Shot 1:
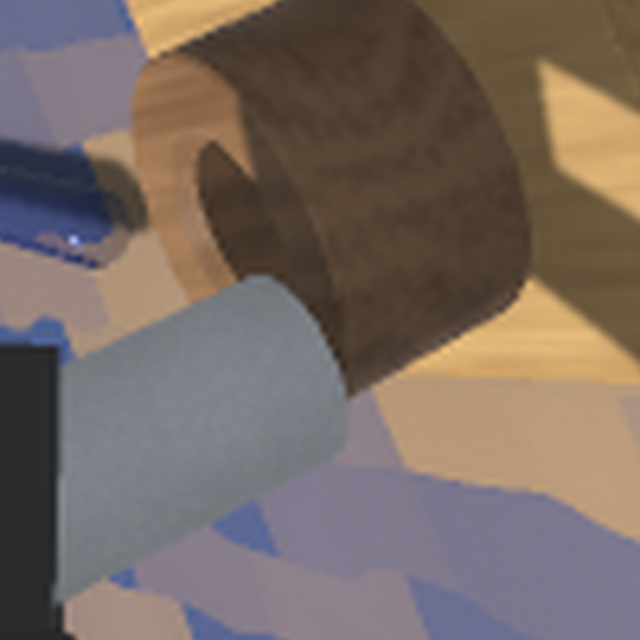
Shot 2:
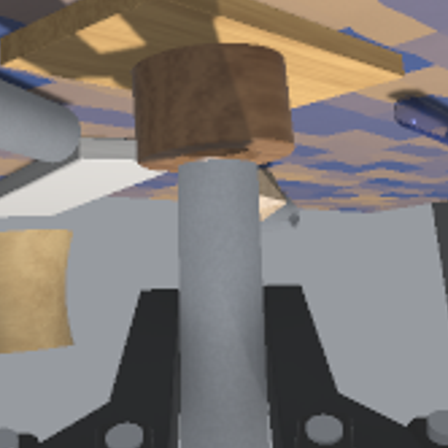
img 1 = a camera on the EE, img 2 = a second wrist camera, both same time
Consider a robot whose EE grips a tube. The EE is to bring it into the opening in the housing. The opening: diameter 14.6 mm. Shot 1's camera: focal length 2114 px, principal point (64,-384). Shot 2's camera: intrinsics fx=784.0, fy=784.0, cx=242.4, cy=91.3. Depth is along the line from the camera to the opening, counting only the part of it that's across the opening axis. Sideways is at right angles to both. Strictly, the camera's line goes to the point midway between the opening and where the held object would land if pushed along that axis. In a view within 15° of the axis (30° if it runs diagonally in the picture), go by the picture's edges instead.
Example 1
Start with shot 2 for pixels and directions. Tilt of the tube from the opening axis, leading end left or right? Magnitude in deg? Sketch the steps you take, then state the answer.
Leading end at (217,166)
30 mm back along its center line: (222,344)
If it were straight, that would be at (233,343)
The difference has a component of 10.8 px left
At about 5.99 px/mm, that's 10.8 / 5.99 = 1.8 mm
Its rear end leans asin(1.8 / 30) = 3° that way, so its leading end points right
Answer: right, 3 degrees
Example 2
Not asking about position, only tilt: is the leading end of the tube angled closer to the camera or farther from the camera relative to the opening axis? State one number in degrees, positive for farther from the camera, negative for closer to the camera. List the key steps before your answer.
If it were straight, the tube would be seen about 80° from end-on
It's seen about 80° from end-on
Its rear end leans 80 - 80 = 0°
Answer: 0
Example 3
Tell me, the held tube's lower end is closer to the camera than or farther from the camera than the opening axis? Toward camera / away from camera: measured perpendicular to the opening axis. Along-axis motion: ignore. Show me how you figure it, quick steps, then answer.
Shot 2: leading end at (217,166), opening at (216,157)
Shot 1: leading end at (290,366), opening at (230,233)
Let g be the gap along the axis, d the offset away from shot 2's camera, and s the offset to the right in shot 2
s ≈ 0.1 mm
In shot 2 it looks 1.6 mm out along the axis: 0.98 g + 0.18 d = 1.6
In shot 1 it looks 10.6 mm across the axis (down is positive): -0.76 d + 0.65 s = 10.6
Solving: g = 4.2 mm, d = -13.9 mm
Answer: closer
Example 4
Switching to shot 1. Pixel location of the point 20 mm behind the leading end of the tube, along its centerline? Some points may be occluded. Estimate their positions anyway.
(66,478)
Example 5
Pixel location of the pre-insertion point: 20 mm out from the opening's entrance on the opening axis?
(19,339)
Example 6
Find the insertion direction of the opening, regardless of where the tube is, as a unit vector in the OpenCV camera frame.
[0.86, -0.29, 0.43]
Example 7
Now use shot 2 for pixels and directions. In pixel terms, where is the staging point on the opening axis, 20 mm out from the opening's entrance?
(225,261)
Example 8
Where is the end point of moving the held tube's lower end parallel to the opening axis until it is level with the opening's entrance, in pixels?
(215,143)
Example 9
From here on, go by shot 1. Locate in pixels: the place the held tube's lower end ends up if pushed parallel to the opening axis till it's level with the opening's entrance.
(335,342)
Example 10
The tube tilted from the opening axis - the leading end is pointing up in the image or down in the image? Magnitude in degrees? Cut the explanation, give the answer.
down, 2 degrees
